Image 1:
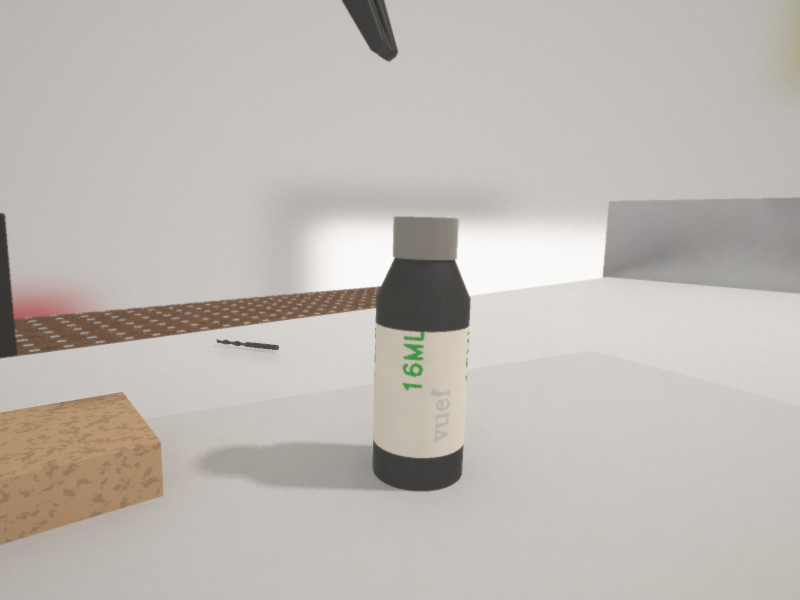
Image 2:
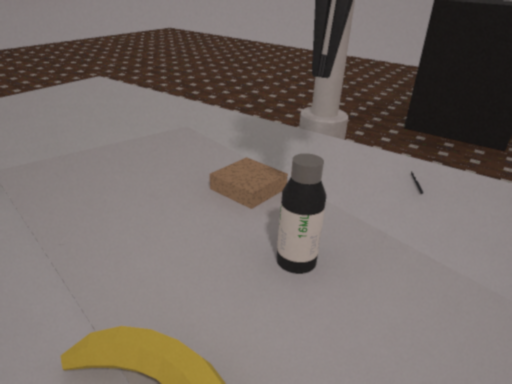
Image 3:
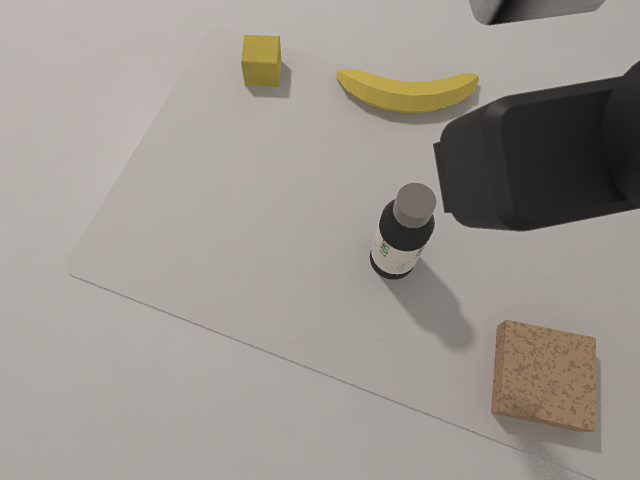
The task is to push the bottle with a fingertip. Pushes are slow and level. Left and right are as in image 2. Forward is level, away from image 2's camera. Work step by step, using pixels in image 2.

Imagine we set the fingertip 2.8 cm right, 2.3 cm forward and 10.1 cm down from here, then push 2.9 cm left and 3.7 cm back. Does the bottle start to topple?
Center of mass: (301, 219)
Path: (332, 172) to (308, 189)
The push is 8.1 cm up, and the edge of the base is 2.1 cm past the center of mass.
Tipping takes table friction over about 0.3, and most tables have more.
Answer: Yes.
